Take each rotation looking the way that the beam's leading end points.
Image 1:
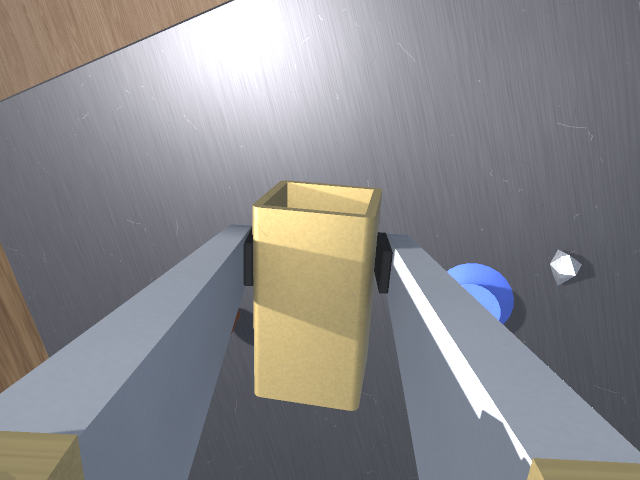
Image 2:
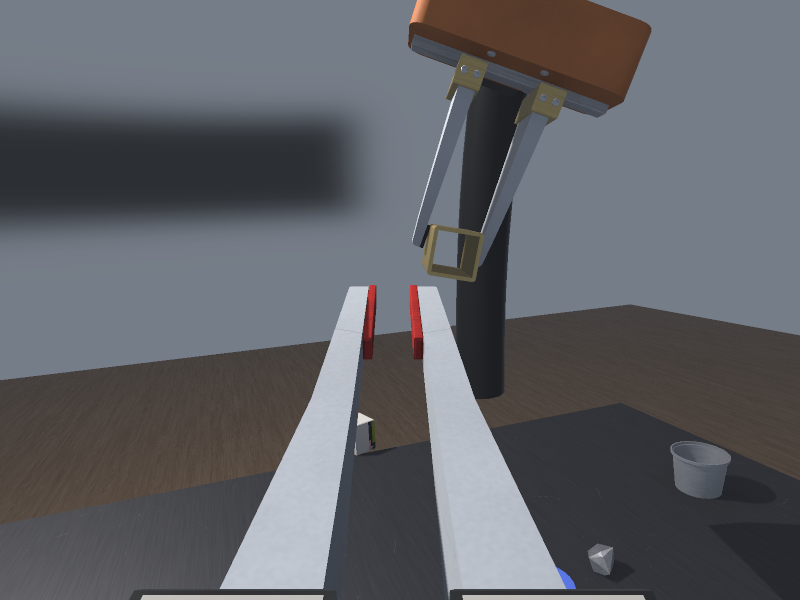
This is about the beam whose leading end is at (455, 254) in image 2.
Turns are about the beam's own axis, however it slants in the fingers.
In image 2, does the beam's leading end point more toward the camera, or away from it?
toward
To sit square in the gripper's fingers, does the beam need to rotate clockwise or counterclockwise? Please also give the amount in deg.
counterclockwise, 10°
